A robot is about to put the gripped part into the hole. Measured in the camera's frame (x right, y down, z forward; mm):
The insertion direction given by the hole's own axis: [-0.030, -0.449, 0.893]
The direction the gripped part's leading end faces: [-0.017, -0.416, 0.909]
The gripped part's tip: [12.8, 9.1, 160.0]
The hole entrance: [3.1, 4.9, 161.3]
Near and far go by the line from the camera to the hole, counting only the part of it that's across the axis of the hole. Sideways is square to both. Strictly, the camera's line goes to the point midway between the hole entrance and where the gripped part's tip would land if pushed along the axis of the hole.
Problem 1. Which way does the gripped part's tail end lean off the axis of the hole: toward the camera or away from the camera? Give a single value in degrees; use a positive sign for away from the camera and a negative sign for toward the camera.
-2
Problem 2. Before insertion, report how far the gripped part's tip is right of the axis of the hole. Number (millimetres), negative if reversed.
9.1
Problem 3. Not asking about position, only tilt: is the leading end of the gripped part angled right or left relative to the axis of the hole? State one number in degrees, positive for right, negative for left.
0
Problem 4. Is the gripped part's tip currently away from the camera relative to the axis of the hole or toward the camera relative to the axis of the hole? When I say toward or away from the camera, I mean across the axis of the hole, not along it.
Away
